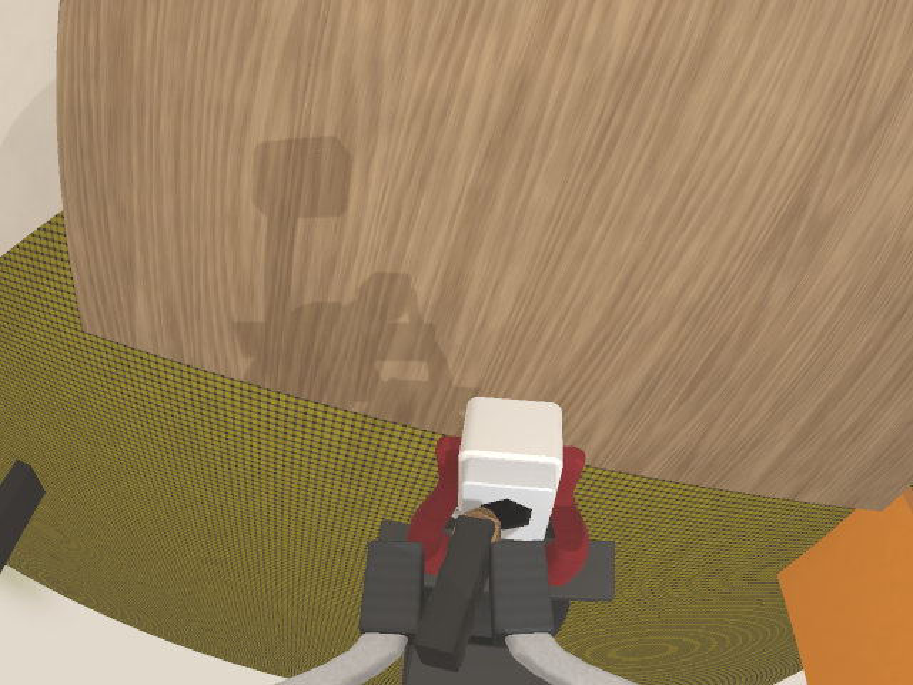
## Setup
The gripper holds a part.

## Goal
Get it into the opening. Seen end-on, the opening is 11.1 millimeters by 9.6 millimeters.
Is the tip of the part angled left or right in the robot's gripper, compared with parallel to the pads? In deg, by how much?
16° right

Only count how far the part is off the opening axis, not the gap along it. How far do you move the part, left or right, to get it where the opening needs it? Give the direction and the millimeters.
4.4 mm right

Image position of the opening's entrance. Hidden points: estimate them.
[505, 515]

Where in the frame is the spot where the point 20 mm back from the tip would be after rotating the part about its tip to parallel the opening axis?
[472, 599]

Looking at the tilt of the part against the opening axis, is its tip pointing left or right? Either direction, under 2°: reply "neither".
right

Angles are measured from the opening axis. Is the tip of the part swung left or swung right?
It's swung right.

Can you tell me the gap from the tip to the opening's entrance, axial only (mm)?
0.4

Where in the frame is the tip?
[483, 512]

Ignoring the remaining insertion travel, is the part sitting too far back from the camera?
No.

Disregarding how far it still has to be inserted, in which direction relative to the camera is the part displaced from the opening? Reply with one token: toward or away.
toward

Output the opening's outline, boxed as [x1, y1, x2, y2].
[481, 501, 529, 528]

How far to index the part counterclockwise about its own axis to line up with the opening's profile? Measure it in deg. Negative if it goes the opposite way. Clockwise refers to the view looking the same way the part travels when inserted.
-5

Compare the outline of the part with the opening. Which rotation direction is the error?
Counterclockwise

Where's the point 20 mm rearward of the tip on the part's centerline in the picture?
[457, 596]
